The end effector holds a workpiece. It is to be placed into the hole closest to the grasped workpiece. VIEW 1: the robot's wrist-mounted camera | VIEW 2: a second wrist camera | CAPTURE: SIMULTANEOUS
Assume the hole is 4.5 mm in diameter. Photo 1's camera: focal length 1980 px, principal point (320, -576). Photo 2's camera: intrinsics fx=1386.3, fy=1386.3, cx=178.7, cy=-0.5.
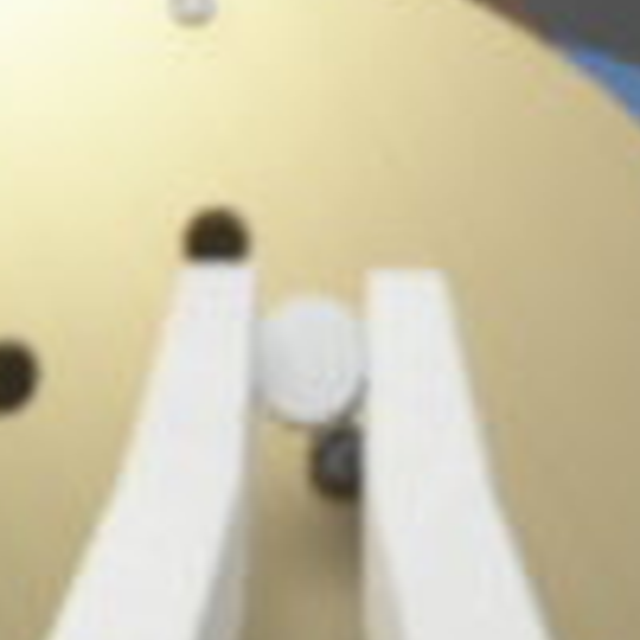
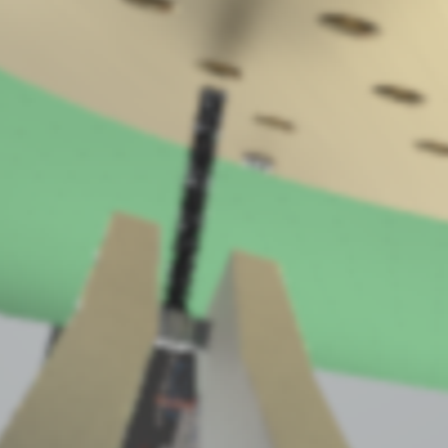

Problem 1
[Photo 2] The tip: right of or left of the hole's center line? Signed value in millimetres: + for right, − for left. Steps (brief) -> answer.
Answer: Tip at (214, 89), hole at (219, 69)
Gap along the axis ≈ 2.0 mm
Pushed straight in, it lands at (219, 69)
Its miss has a component of 0.2 px right
Scale that way ≈ 10.6 px/mm
Offset = 0.2 / 10.6 = 0.0 mm
So: 0.0
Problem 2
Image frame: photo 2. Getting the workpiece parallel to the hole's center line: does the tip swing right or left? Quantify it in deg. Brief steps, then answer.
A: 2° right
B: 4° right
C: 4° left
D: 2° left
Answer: Tip at (214, 89)
20 mm back along its center line: (175, 303)
If it were straight, that would be at (161, 299)
The difference has a component of 15.4 px right
At about 11.14 px/mm, that's 15.4 / 11.14 = 1.4 mm
Its tail end leans asin(1.4 / 20) = 4° that way, so its tip points left
So: B
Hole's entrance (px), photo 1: (342, 462)
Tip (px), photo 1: (341, 456)
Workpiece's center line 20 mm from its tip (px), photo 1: (314, 375)
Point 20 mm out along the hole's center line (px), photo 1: (337, 385)
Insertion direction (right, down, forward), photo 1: [0.02, 0.64, 0.77]
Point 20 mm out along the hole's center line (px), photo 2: (166, 277)
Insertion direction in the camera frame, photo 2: [0.25, -0.92, 0.29]
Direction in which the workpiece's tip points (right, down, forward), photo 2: [0.18, -0.94, 0.28]
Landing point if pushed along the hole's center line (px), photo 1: (341, 462)
